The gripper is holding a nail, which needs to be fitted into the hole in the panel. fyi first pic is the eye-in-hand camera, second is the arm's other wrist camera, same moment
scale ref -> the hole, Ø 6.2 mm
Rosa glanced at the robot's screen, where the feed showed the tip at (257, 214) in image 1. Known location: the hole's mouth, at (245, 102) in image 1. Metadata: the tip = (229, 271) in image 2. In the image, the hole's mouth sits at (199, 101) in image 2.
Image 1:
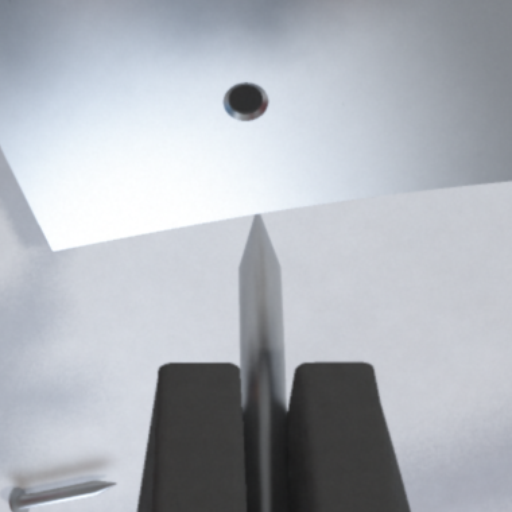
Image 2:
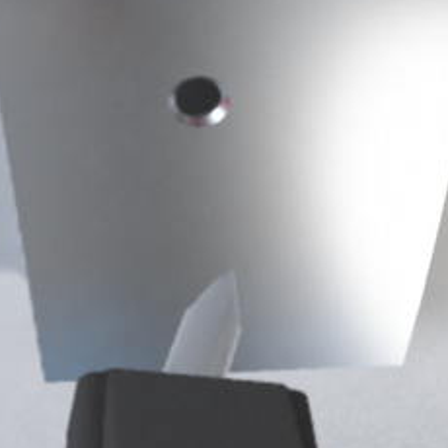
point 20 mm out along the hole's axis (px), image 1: (253, 164)
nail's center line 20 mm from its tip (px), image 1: (262, 349)
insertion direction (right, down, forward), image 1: [0.01, -0.79, 0.61]
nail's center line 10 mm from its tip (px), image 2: (208, 334)
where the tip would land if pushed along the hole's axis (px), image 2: (198, 101)
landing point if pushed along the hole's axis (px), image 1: (245, 102)

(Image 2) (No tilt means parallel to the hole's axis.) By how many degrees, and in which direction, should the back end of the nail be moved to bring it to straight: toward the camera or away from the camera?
8°, away from the camera

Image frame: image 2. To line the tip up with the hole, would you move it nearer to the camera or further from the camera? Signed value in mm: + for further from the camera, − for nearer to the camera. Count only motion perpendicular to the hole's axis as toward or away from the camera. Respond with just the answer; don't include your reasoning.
0.1

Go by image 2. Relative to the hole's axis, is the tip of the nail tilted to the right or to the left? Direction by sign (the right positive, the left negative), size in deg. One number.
17

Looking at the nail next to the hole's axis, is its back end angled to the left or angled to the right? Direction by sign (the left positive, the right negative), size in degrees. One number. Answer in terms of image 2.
17
